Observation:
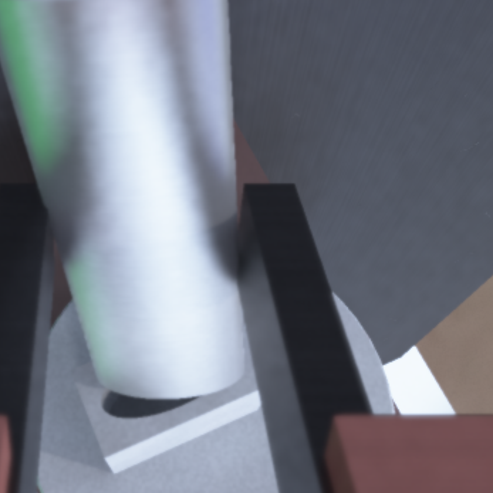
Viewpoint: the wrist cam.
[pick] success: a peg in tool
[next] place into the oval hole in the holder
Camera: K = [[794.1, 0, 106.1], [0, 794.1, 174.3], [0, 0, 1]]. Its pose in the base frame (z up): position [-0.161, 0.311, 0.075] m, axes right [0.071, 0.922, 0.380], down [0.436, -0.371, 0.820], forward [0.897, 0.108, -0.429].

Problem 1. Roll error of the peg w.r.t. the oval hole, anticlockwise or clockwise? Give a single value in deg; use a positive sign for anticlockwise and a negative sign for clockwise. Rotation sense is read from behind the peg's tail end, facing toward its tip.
-22.7
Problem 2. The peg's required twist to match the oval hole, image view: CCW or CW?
CCW
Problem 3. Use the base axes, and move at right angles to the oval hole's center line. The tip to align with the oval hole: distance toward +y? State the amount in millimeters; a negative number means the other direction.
0.0
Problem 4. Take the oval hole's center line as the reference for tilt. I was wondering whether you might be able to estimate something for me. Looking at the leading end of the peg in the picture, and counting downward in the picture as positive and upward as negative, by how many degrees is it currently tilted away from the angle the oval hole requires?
+18.0°
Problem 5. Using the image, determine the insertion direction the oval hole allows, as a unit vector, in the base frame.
[1.00, 0.00, 0.00]
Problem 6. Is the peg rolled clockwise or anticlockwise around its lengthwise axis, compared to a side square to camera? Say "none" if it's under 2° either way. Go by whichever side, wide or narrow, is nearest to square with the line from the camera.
Clockwise
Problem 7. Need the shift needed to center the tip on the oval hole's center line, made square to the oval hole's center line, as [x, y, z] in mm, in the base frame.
[0.0, 0.0, 0.1]
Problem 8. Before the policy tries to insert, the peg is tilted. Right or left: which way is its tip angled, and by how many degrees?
Right, 4.5 degrees
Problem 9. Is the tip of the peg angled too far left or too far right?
Too far right
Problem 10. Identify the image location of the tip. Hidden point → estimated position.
x=169, y=374
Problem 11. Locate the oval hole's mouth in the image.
x=170, y=377
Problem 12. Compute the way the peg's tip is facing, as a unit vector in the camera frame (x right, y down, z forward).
[0.15, 0.69, 0.71]
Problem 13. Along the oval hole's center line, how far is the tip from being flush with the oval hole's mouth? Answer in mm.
Can't tell exactly when looking along the axis: probably 0 to 10 mm. A look from the side would settle it.
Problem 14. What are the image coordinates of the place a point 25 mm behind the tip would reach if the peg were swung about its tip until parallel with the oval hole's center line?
x=170, y=328
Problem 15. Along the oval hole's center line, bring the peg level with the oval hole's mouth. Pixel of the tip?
x=169, y=376
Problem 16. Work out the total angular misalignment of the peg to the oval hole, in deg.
18.6°
